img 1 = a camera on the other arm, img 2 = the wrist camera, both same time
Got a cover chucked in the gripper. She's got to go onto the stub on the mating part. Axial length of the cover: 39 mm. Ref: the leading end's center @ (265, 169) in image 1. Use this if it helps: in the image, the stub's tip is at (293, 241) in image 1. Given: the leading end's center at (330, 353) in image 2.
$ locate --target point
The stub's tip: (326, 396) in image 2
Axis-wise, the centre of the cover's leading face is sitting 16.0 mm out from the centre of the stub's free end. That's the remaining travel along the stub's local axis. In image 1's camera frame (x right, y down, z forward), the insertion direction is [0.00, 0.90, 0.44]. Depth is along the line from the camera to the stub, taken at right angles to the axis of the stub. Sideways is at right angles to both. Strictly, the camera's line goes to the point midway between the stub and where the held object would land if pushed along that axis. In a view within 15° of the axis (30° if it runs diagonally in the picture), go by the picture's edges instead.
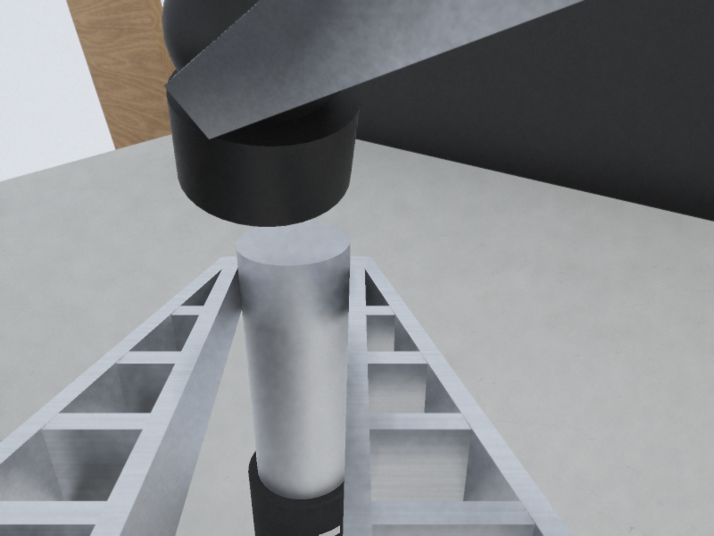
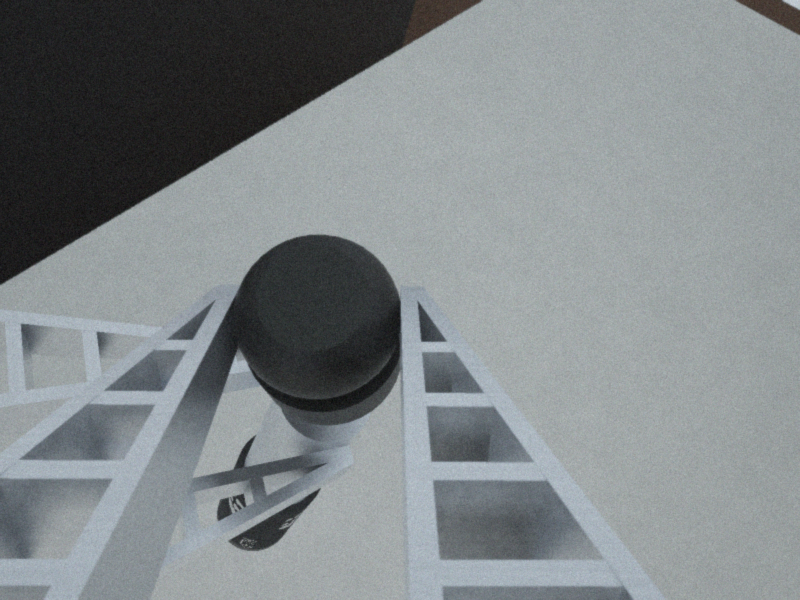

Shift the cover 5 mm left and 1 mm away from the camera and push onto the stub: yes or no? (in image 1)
No. That move goes the wrong way. Tilt the cover's tail end 3.5° left and 21.4° away from the camera, pivoting on its leading end. Shift the cover 5 mm right and 1 mm away from the camera. Then slide it straight on.
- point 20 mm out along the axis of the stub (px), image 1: (288, 147)
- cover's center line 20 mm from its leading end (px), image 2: (322, 328)
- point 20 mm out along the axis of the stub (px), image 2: (347, 362)
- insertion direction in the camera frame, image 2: [-0.32, 0.50, 0.80]
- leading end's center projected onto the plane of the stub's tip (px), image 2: (315, 381)
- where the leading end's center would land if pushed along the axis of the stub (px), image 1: (270, 244)
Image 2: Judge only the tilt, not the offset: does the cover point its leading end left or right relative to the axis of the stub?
right
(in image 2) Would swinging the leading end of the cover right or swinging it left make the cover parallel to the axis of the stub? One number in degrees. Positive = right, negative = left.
-10.6
